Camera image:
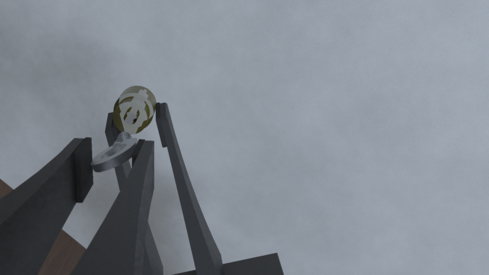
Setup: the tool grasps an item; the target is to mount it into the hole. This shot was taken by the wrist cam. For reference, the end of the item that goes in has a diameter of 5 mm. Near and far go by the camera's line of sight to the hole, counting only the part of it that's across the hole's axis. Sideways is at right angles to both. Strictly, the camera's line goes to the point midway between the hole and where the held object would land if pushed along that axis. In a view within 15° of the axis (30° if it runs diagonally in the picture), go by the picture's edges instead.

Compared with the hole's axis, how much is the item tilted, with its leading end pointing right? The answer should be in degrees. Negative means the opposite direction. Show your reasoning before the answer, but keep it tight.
Leading end at (125, 137)
20 mm back along its center line: (114, 157)
If it were straight, that would be at (115, 157)
The difference has a component of 1.0 px left
At about 3.17 px/mm, that's 1.0 / 3.17 = 0.3 mm
Its back end leans asin(0.3 / 20) = 1° that way, so its leading end points right
So: 1
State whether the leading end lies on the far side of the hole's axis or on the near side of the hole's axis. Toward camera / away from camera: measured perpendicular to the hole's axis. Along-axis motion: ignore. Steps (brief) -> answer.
Leading end at (125, 137), hole at (130, 118)
Gap along the axis ≈ 27.2 mm
Pushed straight in, it lands at (135, 117)
Its miss has a component of 3.4 px to the near side
Scale that way ≈ 2.32 px/mm
Offset = 3.4 / 2.32 = 1.5 mm
So: Near side
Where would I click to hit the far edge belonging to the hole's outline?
(127, 123)
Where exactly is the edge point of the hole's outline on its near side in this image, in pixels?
(133, 112)
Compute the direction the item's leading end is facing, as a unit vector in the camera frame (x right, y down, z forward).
[-0.05, -0.31, 0.95]
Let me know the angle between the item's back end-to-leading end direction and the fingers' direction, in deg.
0
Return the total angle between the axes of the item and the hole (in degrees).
1
